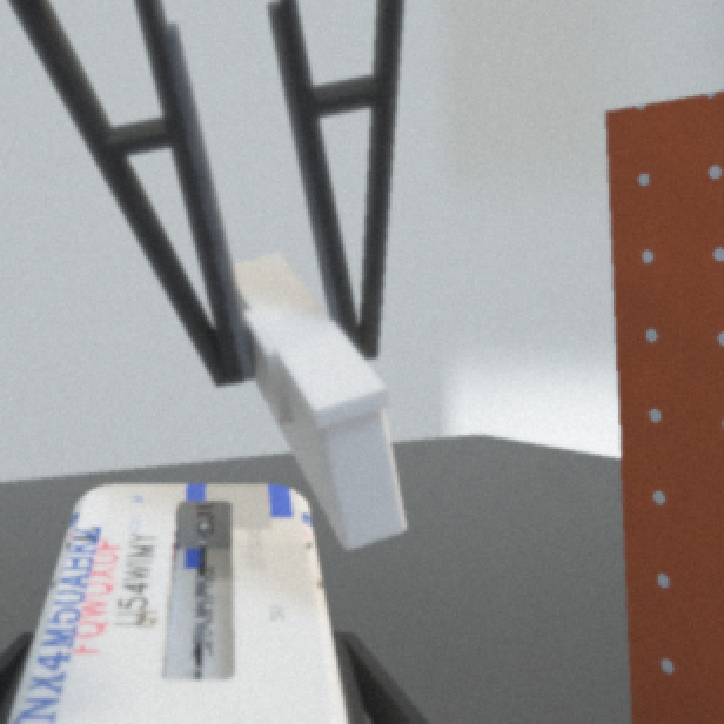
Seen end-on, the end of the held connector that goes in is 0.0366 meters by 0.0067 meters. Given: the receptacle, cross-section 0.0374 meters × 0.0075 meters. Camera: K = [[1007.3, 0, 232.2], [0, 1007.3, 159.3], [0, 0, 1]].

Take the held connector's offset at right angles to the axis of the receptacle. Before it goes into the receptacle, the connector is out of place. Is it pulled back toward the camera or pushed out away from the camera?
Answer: Pushed out

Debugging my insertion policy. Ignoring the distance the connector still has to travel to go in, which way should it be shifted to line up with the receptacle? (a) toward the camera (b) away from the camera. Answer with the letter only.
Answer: a

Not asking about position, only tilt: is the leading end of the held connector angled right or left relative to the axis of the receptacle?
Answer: Right

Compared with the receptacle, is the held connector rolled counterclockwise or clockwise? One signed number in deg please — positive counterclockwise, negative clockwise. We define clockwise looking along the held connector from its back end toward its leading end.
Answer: 12

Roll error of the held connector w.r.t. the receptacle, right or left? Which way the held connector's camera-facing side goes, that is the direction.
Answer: Right

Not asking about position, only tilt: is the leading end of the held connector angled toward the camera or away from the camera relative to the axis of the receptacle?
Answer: Away

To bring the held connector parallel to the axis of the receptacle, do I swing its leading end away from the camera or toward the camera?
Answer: Toward

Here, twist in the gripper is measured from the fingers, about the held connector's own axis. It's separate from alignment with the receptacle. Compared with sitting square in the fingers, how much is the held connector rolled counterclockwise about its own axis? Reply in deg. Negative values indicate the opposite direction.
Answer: 14

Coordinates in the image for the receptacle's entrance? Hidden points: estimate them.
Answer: [201, 576]

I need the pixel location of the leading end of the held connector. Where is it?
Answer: [320, 447]

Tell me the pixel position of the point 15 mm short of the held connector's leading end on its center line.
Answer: [296, 334]

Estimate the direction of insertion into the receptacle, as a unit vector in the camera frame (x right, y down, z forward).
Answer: [0.00, 0.99, 0.13]

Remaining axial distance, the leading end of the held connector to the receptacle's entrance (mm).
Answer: 14.1 mm

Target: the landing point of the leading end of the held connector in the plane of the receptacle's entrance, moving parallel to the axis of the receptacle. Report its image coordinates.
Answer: [319, 560]
